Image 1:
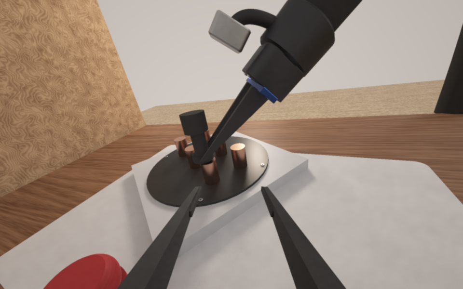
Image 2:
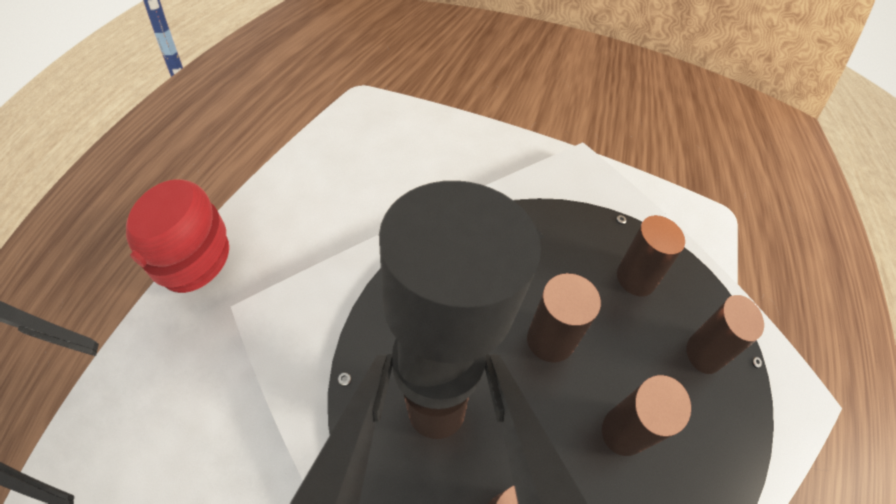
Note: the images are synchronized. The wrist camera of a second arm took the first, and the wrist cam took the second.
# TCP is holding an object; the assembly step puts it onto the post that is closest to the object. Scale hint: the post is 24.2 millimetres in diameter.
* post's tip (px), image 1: (207, 160)
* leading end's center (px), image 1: (203, 159)
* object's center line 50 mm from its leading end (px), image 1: (195, 127)
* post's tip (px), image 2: (436, 383)
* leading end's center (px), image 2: (437, 367)
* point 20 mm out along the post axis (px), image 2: (436, 362)
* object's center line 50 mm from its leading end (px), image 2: (451, 290)
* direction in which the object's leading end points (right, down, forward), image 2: [-0.07, 0.61, 0.79]
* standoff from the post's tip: 3.2 mm
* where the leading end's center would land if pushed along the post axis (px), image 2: (437, 370)
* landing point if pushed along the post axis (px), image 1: (204, 160)
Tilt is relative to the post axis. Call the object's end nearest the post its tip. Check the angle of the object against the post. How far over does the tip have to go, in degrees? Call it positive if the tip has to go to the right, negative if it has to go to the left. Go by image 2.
+4°
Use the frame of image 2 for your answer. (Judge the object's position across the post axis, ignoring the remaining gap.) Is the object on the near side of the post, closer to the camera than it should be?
No
